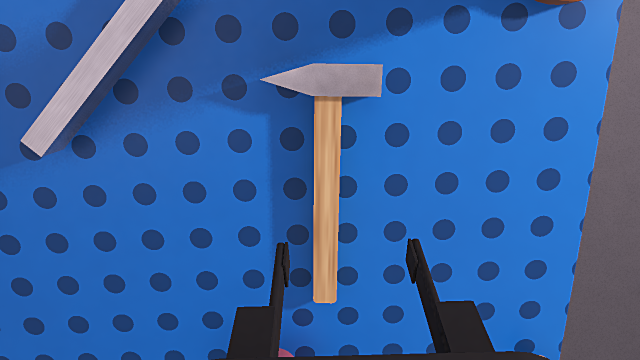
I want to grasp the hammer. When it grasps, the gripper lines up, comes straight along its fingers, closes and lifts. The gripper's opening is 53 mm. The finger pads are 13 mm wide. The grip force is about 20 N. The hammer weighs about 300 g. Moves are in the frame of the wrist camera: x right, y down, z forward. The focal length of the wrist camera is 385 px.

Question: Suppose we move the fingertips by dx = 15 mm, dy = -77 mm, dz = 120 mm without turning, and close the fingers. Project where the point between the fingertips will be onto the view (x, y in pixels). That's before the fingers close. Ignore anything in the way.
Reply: (355, 121)

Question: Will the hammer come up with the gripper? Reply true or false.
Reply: false
